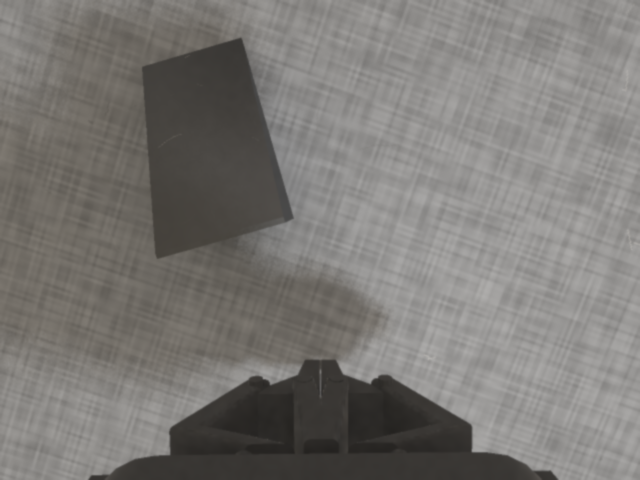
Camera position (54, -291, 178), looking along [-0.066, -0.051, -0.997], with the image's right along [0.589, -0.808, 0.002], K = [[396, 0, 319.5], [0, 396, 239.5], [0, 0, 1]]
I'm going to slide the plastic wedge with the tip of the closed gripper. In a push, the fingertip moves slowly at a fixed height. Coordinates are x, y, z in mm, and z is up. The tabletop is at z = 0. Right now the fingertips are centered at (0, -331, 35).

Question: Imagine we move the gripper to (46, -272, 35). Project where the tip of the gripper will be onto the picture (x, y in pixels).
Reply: (262, 194)

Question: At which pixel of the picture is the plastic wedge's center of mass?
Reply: (219, 167)

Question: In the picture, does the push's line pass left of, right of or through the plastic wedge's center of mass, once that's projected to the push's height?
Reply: Right of it

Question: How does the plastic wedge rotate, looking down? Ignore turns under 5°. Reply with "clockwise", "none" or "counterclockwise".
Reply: counterclockwise
